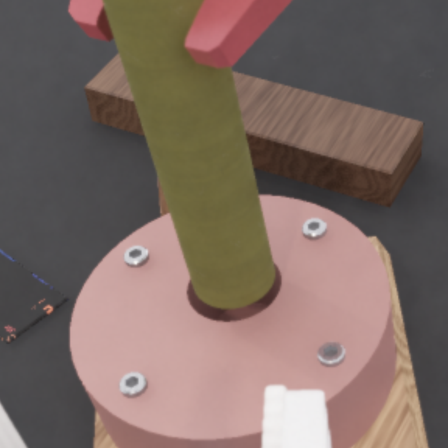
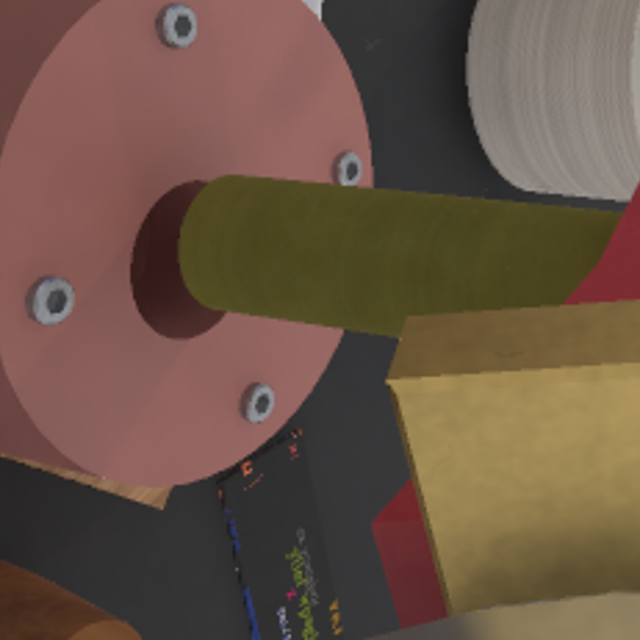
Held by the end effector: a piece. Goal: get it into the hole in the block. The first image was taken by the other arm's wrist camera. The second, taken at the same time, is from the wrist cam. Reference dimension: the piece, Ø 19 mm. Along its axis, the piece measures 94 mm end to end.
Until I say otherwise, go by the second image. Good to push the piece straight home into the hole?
No. Shift the piece 3.2 mm toward the bottom of the picture. Then slide it straight in.
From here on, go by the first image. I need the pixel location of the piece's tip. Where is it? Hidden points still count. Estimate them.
(235, 282)
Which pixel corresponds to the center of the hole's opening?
(234, 285)
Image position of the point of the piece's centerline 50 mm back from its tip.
(188, 107)
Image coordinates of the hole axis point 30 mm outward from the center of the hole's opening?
(207, 188)
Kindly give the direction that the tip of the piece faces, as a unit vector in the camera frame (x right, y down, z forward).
[0.09, 0.60, 0.79]
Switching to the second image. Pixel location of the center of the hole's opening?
(192, 260)
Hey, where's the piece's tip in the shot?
(218, 241)
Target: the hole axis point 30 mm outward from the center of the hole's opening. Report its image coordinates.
(368, 288)
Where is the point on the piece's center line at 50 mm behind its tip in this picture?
(532, 280)
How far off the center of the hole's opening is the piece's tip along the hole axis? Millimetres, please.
3.8 mm
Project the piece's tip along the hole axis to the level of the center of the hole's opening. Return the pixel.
(196, 237)
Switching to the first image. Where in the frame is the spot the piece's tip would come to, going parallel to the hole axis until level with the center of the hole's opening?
(238, 294)
